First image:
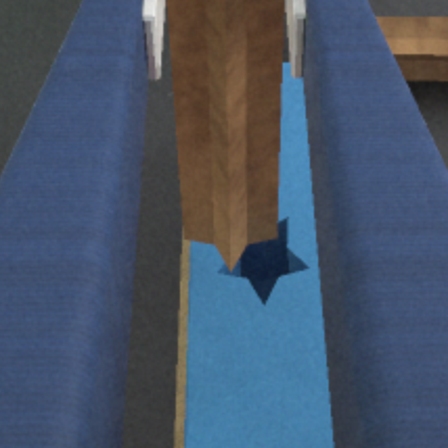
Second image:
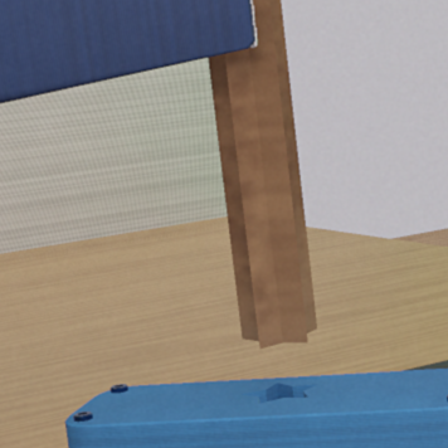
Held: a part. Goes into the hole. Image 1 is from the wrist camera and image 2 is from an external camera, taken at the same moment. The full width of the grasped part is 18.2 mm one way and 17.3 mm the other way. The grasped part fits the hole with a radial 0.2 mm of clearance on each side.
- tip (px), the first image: (230, 224)
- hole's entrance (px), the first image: (262, 255)
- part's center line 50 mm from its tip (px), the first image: (226, 53)
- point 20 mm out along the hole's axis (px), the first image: (255, 200)
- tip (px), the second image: (281, 337)
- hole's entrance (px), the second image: (280, 392)
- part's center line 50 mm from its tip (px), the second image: (256, 129)
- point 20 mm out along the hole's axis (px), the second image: (271, 309)
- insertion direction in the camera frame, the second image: [0.10, 0.98, 0.14]
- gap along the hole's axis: 12 mm
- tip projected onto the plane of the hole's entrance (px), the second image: (286, 386)
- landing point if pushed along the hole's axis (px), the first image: (235, 256)
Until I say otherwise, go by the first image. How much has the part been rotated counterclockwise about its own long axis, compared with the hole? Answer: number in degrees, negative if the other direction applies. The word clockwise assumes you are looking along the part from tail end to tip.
0
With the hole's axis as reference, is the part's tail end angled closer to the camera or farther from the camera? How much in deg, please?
0°
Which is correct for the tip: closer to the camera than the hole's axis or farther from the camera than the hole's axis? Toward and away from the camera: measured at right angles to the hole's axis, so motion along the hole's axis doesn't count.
farther
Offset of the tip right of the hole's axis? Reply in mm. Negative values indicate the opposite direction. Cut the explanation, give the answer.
-6
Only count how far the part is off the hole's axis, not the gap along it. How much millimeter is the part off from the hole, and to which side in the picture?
6 mm to the left
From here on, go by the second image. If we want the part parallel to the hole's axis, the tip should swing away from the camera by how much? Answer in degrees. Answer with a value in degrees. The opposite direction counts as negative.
-4
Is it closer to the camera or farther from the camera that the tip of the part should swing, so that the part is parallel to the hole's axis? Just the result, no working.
closer
